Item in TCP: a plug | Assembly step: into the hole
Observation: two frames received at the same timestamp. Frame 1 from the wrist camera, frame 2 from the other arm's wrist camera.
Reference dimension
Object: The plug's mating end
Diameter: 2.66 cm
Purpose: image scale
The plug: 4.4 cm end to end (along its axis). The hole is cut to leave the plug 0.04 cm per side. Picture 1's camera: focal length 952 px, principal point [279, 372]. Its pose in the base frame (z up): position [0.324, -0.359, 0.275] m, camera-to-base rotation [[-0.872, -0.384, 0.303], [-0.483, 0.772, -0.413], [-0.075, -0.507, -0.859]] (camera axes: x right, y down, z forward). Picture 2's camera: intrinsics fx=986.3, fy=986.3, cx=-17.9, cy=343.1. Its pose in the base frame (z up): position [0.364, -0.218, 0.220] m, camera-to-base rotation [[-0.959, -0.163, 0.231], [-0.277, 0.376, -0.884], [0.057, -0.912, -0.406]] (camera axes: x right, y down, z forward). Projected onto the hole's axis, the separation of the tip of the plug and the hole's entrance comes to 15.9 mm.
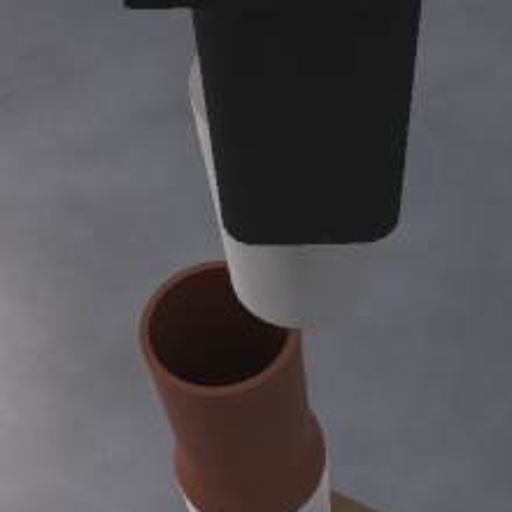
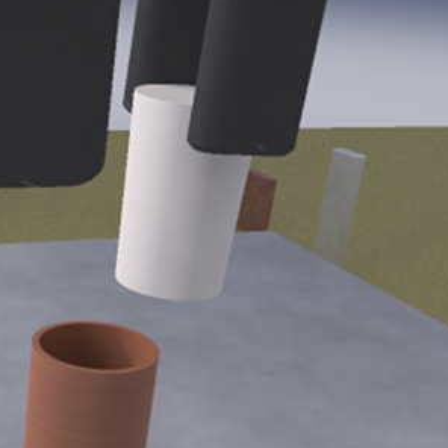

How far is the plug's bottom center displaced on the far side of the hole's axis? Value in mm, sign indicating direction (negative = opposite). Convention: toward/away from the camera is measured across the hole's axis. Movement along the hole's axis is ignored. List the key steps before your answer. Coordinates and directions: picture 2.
Picture 2: bottom at [168, 281], hole at [95, 345]
Picture 1: bottom at [302, 268], hole at [219, 324]
Let g be the gap along the axis, d the offset away from picture 2's camera, and s the offset to the right in picture 2
s ≈ 15.2 mm
In picture 2 it looks 17.2 mm out along the axis: 0.92 g + 0.4 d - 0.01 s = 17.2
In picture 1 it looks 16.5 mm across the axis (right is positive): 0.59 d + 0.81 s = 16.5
Solving: g = 15.8 mm, d = 7.1 mm
=> +7.1
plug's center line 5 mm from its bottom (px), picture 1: [301, 251]
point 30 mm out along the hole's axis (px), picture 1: [195, 224]
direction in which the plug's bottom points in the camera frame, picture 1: [0.05, 0.51, 0.86]
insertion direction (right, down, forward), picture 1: [0.08, 0.51, 0.86]
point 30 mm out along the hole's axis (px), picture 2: [108, 226]
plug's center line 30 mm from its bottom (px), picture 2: [188, 157]
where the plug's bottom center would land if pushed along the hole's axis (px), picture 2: [159, 341]
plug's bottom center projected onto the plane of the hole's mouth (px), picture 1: [306, 318]
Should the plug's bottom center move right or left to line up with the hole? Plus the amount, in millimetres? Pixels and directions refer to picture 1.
left, 16.7 mm
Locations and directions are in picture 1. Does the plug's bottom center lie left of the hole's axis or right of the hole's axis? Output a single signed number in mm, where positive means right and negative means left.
+16.7
